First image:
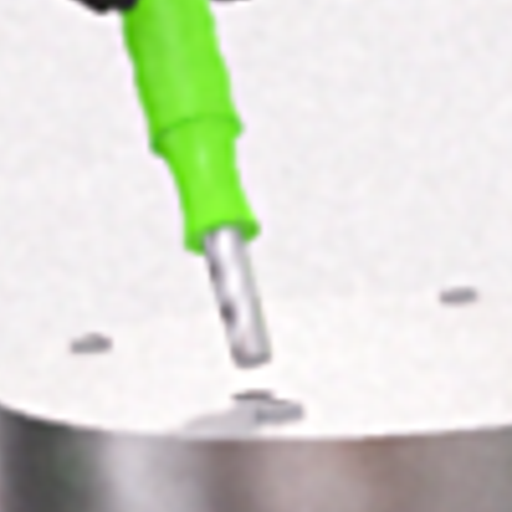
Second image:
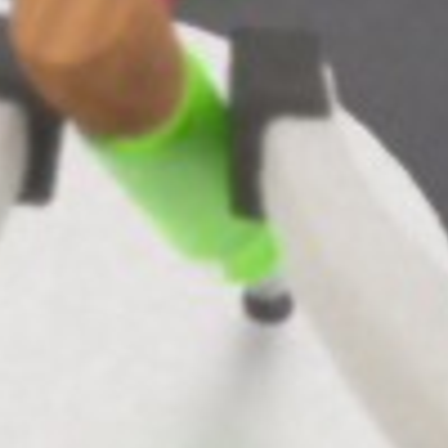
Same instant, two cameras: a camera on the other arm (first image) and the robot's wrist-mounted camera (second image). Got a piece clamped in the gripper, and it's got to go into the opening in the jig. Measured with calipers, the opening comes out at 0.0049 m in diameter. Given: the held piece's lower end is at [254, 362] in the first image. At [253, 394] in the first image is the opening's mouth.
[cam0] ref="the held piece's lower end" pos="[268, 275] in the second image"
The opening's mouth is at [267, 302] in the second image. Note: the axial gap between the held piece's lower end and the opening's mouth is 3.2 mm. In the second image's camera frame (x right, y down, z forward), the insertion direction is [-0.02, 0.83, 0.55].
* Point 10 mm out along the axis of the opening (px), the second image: [275, 222]
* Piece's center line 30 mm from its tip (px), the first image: [184, 88]
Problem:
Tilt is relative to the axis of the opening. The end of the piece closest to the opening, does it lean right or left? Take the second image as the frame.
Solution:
It leans right.
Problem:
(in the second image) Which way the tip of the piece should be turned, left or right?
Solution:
It should be turned to the left.
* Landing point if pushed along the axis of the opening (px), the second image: [266, 300]
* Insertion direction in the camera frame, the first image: [0.05, 0.96, 0.27]
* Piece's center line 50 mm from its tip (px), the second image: [131, 89]
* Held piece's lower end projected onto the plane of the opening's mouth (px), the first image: [256, 394]
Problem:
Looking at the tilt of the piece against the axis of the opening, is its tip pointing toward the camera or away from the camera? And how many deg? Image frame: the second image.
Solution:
Away, 29°
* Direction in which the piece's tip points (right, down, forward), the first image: [0.25, 0.94, -0.24]
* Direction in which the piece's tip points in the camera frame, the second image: [0.26, 0.47, 0.84]
